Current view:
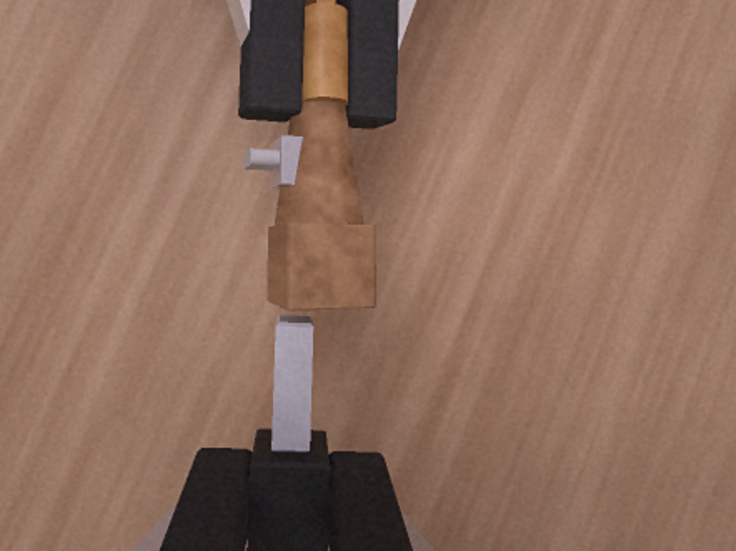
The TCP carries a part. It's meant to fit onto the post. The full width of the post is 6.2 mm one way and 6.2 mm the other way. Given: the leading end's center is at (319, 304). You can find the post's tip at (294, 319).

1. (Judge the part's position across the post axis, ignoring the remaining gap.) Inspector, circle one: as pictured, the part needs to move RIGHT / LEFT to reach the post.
Left
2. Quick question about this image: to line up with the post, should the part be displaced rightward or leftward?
It should be displaced leftward.
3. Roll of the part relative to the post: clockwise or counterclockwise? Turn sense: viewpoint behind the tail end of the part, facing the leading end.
counterclockwise
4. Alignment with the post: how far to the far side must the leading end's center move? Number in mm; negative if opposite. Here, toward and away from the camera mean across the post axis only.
-1.5
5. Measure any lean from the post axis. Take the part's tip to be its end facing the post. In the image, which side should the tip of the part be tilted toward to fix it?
Left
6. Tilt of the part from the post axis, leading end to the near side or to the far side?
near side
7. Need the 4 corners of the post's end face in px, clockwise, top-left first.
(280, 315), (309, 316), (310, 323), (279, 322)
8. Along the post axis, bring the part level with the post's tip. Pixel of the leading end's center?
(318, 317)
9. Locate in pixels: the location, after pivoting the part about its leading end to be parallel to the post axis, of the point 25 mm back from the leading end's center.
(323, 160)
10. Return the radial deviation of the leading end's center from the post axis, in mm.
4.4
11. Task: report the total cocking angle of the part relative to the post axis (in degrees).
5
